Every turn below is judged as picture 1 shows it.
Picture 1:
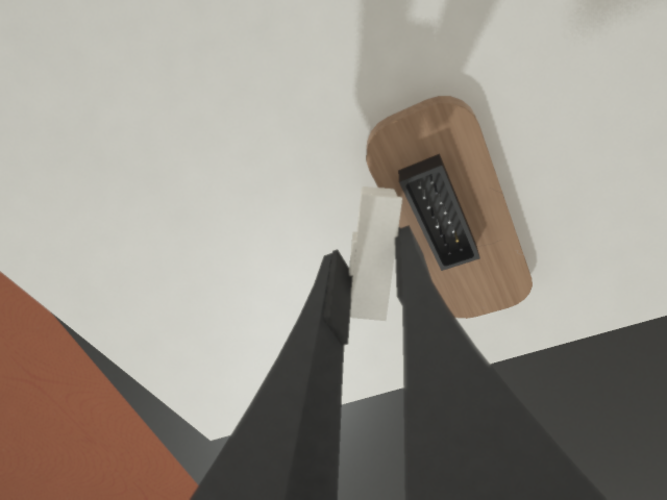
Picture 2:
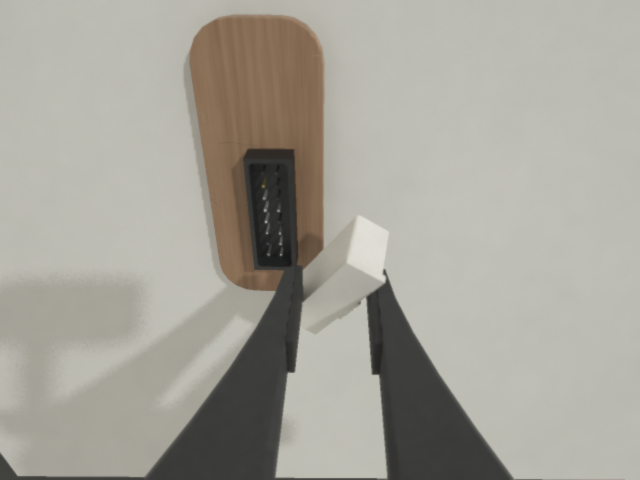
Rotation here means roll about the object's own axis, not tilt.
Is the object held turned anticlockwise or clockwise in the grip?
clockwise
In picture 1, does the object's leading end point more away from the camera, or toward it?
away
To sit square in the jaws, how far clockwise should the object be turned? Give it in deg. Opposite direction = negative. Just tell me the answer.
-29
